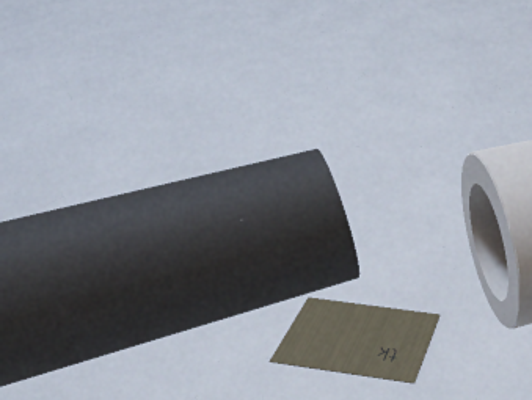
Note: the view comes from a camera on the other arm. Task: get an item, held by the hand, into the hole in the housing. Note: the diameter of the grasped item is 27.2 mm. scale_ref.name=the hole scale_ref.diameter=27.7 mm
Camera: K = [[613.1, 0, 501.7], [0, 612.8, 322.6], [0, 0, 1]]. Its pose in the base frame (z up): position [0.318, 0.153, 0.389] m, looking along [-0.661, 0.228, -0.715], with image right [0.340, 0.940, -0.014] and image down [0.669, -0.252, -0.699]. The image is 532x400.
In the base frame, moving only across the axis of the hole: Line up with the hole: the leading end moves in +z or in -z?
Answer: -z

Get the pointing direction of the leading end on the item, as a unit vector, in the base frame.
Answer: [-0.11, 0.99, -0.01]

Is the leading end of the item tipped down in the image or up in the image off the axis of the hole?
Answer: Up

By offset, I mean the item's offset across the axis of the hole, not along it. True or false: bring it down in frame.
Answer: True

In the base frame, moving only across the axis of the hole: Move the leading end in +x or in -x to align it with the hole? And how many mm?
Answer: +x, 2.0 mm

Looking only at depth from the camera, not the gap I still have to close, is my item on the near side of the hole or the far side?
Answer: It's on the near side.

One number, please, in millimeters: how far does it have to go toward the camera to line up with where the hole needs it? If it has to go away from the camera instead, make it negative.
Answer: -7.2 mm

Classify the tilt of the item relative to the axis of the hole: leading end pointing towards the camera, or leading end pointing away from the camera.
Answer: Away
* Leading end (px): [337, 215]
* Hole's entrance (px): [487, 243]
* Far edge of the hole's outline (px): [474, 243]
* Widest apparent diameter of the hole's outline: 120 px
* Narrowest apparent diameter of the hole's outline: 28 px
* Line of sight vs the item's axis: 83 degrees
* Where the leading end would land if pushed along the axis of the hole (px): [482, 184]
